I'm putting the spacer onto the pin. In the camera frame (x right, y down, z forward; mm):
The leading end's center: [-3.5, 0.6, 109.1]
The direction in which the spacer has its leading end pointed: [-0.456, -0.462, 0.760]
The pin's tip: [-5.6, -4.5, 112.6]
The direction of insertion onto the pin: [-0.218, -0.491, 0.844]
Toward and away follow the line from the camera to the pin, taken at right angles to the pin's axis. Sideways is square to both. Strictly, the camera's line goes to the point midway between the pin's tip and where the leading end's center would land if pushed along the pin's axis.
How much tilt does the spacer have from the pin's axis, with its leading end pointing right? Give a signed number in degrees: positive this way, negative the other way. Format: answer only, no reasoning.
-14

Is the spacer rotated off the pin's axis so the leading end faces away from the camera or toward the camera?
Toward

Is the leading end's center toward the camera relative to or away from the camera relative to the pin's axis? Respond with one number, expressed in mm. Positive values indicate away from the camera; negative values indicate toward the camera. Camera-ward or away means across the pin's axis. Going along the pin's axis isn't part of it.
+2.7
